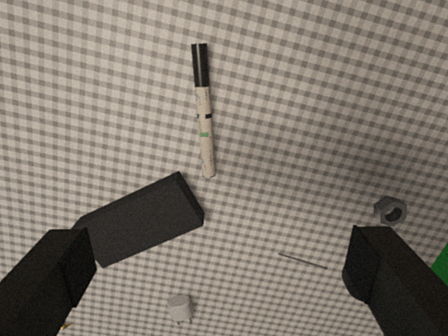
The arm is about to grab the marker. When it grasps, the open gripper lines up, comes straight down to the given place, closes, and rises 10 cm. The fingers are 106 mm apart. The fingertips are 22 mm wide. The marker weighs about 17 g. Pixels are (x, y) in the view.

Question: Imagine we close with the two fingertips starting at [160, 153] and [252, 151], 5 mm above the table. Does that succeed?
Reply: Yes
